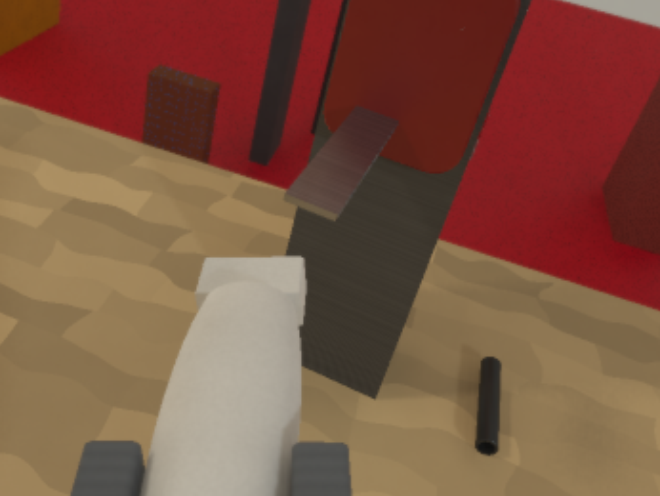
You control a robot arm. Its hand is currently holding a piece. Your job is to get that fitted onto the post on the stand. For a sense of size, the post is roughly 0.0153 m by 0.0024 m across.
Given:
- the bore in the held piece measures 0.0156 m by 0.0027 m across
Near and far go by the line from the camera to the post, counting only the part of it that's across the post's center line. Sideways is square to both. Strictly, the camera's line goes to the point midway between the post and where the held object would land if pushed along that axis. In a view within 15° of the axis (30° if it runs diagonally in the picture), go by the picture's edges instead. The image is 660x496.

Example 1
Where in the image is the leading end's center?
(256, 272)
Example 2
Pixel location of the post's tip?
(309, 207)
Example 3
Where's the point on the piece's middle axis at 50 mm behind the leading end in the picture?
(220, 470)
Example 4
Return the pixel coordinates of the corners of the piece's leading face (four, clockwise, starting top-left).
(204, 256), (303, 255), (306, 288), (210, 288)
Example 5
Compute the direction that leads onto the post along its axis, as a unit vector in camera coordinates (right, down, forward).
[0.37, -0.44, 0.82]
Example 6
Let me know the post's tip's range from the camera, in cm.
18.5 cm
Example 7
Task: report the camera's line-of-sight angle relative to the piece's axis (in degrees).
43°
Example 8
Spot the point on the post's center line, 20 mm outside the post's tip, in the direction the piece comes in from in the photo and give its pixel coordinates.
(280, 247)
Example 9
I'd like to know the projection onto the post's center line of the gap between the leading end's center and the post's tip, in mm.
30 mm
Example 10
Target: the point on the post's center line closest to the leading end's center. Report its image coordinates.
(263, 271)
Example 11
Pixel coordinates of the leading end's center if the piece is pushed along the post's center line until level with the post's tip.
(303, 208)
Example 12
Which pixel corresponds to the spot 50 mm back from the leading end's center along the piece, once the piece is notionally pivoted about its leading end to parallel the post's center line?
(133, 436)
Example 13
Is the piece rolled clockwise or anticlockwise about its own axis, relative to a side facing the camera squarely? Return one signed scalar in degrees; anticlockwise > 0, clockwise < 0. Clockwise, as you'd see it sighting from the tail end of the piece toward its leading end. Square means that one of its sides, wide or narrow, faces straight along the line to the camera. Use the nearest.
14
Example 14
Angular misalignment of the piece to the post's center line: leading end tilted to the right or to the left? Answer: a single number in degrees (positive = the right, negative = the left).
-18
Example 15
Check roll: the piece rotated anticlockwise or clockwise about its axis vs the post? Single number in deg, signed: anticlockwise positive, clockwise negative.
15
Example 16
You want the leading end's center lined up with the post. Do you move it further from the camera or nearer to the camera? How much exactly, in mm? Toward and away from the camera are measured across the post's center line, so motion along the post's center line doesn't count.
nearer, 2 mm
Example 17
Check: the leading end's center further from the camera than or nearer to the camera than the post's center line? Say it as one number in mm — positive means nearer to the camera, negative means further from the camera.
-2
